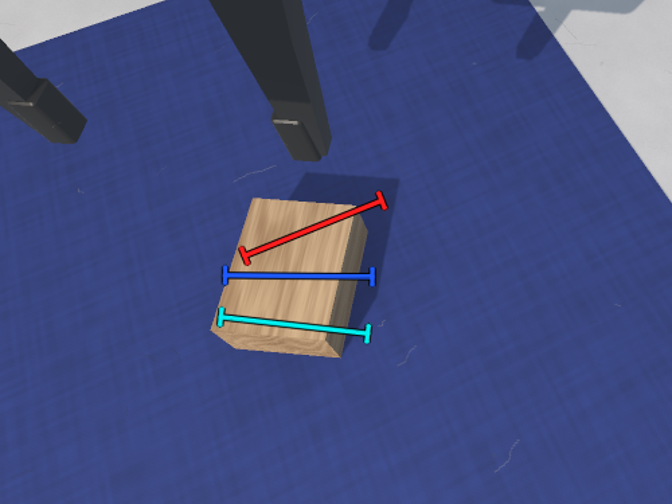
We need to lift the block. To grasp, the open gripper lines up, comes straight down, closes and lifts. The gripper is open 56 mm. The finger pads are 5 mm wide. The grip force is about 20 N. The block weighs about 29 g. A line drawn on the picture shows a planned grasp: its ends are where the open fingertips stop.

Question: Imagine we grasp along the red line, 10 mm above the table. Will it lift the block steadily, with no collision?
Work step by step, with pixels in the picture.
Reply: Open fingertips: (244, 255) and (381, 200)
Way in: clear.
The fingers overlap it by 14 mm from their tips.
They meet a corner or a slope.
That's too steep for friction to hold.
Answer: No
